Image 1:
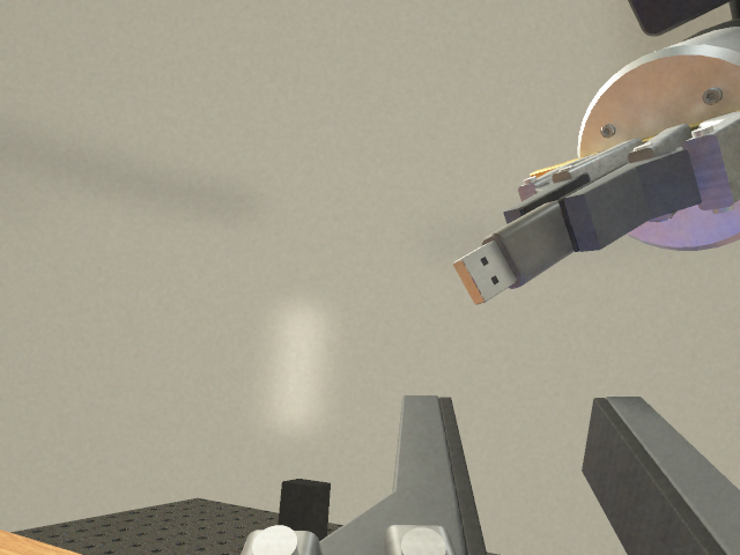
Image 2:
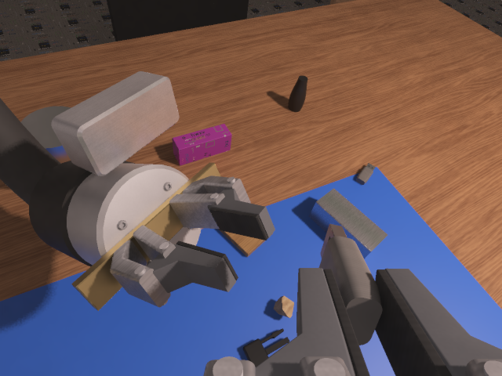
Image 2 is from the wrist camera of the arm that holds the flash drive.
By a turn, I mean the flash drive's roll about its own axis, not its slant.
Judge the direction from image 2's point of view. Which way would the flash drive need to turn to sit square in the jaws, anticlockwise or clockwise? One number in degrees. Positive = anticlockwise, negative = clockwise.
13

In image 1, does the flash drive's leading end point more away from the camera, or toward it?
toward

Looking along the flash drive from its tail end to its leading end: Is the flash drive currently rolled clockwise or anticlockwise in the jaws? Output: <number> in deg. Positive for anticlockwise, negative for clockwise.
-13

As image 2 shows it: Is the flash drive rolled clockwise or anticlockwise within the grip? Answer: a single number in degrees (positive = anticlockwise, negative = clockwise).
-13

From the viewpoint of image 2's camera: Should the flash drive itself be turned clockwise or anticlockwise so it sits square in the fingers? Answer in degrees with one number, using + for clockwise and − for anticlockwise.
-13
